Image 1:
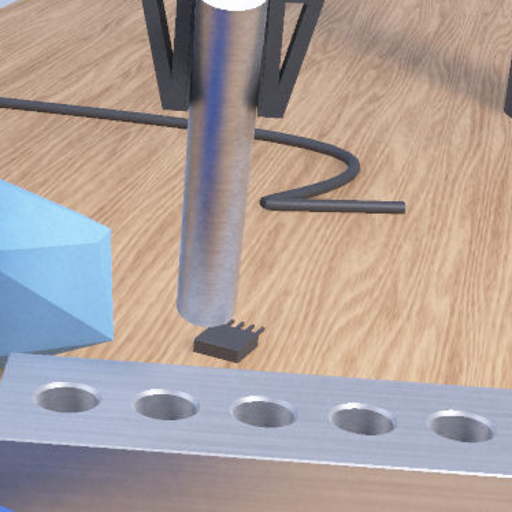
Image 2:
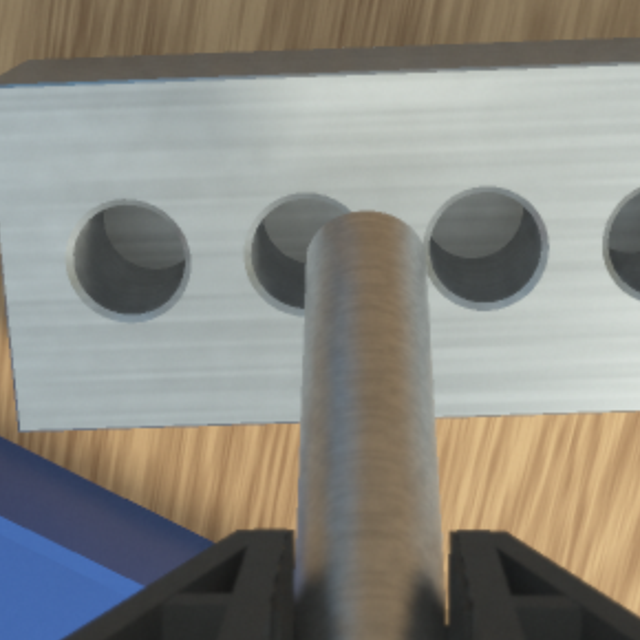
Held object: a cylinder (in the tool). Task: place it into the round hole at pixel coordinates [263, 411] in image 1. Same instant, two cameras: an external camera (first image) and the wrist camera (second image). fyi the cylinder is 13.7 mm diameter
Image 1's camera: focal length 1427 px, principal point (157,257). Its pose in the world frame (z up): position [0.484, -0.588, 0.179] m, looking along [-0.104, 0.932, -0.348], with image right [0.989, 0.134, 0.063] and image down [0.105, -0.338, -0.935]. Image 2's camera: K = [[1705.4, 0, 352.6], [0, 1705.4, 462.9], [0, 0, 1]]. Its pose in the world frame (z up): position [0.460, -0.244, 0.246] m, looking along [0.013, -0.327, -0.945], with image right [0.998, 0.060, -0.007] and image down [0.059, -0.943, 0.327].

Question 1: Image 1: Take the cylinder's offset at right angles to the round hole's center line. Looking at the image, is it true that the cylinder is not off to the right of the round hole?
Yes
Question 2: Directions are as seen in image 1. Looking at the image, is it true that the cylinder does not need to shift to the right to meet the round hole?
No
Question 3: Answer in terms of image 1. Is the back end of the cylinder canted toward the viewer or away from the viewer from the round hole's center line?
toward
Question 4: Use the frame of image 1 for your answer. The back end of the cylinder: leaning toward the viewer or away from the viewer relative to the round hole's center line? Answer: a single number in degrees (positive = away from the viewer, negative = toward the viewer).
-22
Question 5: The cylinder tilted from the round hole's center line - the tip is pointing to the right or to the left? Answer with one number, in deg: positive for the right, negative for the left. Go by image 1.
-1
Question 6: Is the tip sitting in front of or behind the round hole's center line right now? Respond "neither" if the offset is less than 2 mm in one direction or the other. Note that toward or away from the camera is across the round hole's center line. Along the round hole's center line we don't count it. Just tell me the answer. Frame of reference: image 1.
behind
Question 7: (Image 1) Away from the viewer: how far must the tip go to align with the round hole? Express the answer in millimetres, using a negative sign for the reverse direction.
-3
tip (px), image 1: (206,306)
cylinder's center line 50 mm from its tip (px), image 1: (220,131)
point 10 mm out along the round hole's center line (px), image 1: (267,372)
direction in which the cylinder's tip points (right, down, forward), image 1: [-0.04, 0.74, 0.67]
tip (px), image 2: (366,261)
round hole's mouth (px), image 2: (485,249)
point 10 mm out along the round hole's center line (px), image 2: (491,266)
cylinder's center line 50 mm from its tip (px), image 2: (369,569)
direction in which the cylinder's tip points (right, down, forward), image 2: [0.00, -0.66, 0.76]
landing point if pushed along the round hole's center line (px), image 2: (366,221)
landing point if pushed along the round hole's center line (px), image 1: (198,399)
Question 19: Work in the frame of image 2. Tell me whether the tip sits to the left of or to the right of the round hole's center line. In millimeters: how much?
left, 15 mm
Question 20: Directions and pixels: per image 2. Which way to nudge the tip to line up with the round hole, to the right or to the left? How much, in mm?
right, 15 mm
